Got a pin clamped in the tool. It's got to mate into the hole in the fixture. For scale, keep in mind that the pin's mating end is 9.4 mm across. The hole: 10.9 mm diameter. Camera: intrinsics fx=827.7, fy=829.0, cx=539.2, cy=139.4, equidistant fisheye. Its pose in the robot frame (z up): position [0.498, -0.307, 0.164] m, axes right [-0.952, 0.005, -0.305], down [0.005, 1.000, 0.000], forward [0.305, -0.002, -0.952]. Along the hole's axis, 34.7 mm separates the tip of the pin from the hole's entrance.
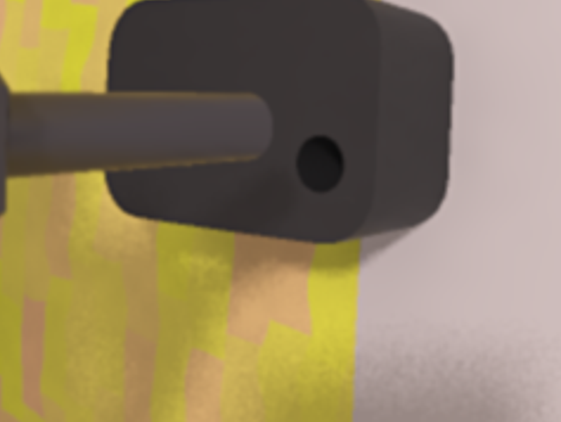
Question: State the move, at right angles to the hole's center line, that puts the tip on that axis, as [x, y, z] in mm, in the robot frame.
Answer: [10.9, 6.3, 0.0]
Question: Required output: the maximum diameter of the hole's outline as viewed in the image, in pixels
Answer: 59 px
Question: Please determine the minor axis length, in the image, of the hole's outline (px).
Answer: 48 px
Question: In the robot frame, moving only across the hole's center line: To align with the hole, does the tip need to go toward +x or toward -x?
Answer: +x
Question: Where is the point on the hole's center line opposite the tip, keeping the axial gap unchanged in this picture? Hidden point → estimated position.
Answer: (197, 169)
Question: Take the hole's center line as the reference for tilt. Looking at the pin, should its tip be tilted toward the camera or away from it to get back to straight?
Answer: away
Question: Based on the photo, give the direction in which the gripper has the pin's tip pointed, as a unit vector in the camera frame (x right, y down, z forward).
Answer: [0.38, -0.03, 0.92]
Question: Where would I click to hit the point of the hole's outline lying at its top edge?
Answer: (319, 134)
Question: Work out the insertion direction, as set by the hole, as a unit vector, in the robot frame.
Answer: [0.00, 0.00, -1.00]
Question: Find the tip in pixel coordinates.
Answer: (252, 126)
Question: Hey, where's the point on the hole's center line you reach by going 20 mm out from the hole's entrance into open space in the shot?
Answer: (255, 167)
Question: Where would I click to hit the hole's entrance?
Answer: (319, 163)
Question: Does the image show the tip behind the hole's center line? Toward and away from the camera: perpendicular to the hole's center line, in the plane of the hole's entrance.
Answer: No
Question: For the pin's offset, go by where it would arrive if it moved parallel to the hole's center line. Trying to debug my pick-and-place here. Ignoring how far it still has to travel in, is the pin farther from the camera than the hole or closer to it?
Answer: Closer
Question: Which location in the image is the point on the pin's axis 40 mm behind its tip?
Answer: (17, 134)
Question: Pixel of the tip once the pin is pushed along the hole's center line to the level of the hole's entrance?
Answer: (369, 129)
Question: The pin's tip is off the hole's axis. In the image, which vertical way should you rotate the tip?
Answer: Down
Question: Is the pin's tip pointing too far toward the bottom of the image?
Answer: No
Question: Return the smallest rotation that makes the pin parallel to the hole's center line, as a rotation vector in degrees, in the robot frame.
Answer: [2, -5, 0]
